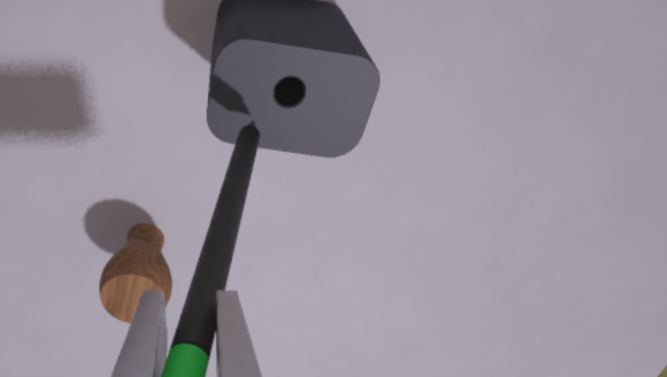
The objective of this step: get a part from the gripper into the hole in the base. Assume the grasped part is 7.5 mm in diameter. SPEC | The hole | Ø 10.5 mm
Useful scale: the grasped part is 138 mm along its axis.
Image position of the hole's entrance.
[289, 92]
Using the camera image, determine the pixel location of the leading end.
[253, 121]
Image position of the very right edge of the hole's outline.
[304, 89]
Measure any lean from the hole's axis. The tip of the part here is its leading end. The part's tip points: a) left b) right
b
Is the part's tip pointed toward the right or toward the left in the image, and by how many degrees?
Toward the right, 6°
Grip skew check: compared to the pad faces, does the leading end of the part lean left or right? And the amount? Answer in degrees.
9 degrees right
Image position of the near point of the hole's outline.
[287, 77]
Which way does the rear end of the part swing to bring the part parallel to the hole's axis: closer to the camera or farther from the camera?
Farther
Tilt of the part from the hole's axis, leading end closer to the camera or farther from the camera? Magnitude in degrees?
5 degrees farther
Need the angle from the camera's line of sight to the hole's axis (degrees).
21
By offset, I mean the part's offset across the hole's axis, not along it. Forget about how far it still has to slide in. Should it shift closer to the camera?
Yes
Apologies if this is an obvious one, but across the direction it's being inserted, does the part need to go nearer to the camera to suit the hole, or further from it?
nearer
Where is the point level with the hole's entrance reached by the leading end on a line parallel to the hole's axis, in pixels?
[252, 116]
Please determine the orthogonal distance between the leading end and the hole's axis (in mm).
15.5
